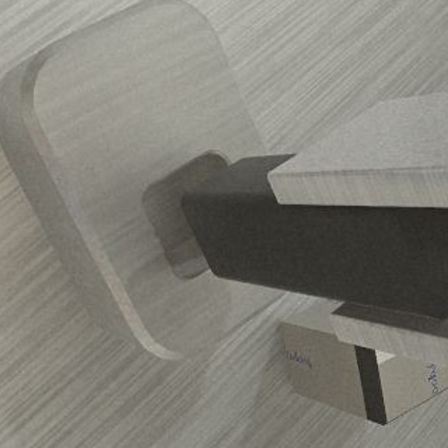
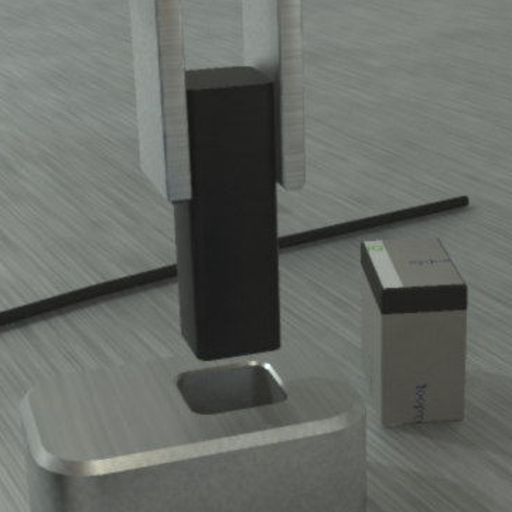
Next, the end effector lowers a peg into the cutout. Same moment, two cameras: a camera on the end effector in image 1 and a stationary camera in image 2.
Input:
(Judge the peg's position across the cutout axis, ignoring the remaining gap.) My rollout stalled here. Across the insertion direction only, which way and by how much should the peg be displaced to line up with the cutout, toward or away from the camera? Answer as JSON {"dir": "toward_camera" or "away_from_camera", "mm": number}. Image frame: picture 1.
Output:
{"dir": "toward_camera", "mm": 1.0}
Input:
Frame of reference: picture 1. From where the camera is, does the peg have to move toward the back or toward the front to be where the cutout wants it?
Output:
front
